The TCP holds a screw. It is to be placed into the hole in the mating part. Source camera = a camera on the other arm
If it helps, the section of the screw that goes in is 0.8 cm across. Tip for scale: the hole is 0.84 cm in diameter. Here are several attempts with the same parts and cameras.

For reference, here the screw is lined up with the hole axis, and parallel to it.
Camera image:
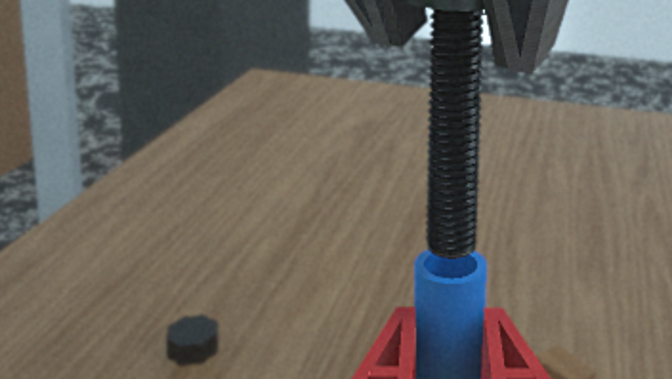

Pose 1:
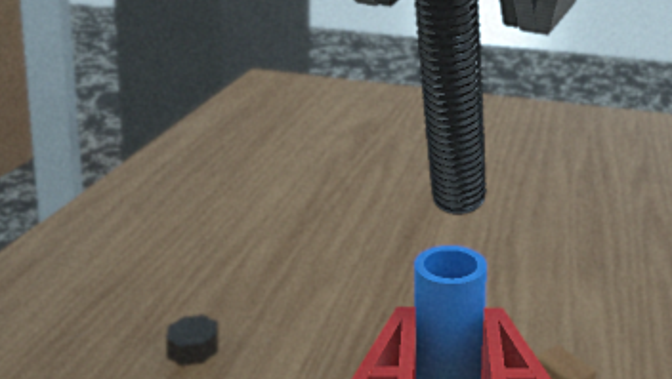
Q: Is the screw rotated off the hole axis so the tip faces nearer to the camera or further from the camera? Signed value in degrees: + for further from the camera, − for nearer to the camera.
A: 20
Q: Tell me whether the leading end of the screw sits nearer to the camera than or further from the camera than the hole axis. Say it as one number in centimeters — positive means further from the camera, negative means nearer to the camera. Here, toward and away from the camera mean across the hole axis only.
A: -0.6
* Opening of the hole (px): (450, 263)
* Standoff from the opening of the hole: 1.5 cm

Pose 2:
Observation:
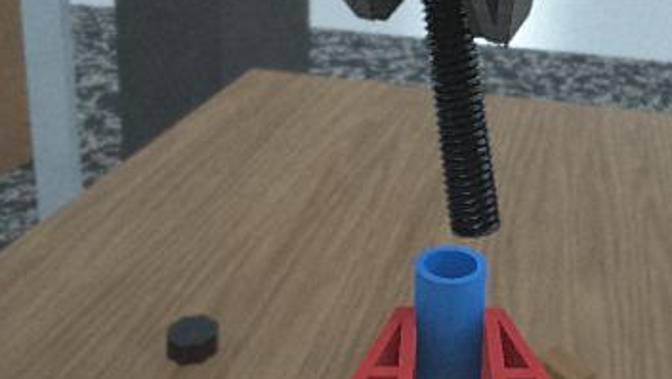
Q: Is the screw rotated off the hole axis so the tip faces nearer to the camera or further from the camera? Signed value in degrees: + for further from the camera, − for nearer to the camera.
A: -7
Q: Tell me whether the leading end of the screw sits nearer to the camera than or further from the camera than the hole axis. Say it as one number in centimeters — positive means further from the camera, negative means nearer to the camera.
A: -0.1
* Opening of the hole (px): (450, 263)
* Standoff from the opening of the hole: 0.7 cm

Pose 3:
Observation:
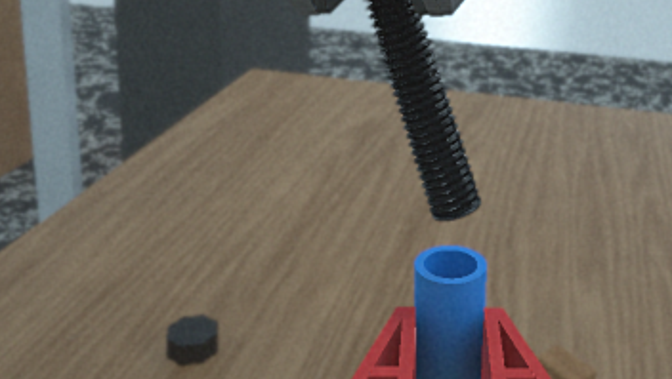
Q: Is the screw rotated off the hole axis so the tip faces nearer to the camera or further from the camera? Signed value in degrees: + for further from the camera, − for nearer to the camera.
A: -6
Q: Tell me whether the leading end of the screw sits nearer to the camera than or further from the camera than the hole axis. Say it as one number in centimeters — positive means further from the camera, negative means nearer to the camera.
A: -0.3
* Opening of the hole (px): (450, 263)
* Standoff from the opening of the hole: 1.1 cm

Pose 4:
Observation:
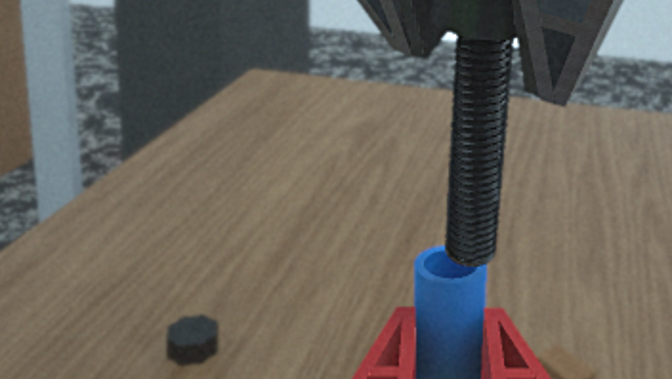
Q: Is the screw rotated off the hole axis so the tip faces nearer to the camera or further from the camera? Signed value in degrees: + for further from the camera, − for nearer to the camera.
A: 10
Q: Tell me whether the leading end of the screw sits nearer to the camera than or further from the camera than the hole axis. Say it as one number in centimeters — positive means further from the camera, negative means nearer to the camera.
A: -0.2
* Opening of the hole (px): (450, 263)
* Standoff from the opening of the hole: 0.3 cm

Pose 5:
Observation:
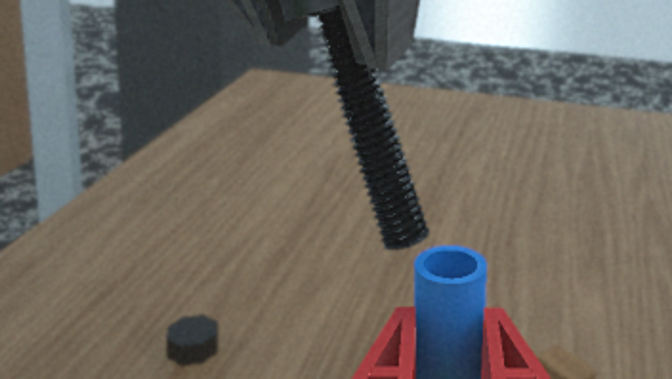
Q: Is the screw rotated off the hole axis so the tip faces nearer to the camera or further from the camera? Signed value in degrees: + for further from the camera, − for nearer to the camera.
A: -11
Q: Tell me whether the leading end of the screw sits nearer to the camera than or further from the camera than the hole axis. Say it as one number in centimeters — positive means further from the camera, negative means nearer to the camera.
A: 0.4
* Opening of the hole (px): (450, 263)
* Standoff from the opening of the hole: 0.1 cm

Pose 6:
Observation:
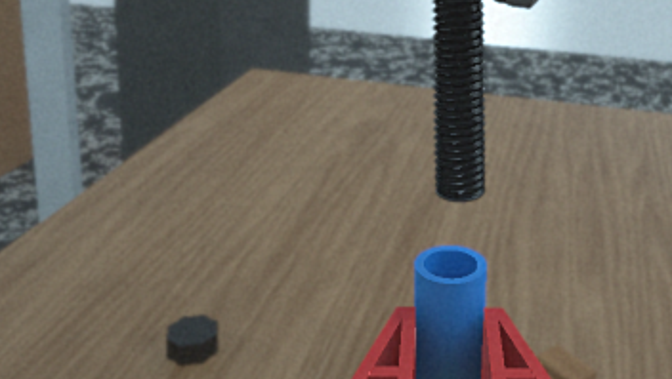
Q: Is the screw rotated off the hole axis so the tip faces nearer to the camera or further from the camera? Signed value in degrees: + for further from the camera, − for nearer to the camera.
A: -2
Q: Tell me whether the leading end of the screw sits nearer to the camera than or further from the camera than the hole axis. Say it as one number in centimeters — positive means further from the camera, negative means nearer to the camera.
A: 0.2
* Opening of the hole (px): (450, 263)
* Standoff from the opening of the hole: 1.1 cm

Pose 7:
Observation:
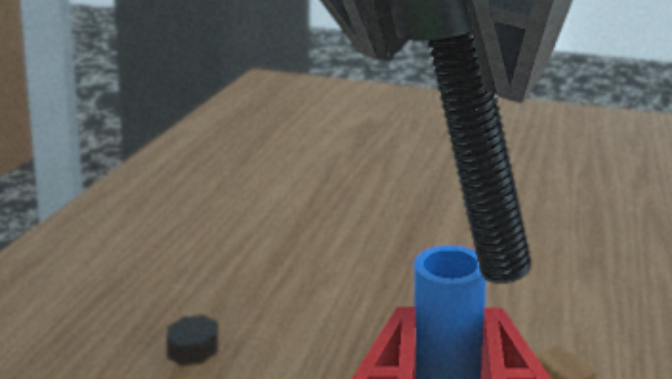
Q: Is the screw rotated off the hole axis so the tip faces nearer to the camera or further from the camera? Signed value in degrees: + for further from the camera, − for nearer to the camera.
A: 2
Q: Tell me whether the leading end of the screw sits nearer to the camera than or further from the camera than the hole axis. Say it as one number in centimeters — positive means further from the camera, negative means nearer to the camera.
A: -0.5
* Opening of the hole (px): (450, 263)
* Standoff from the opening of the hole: 0.2 cm
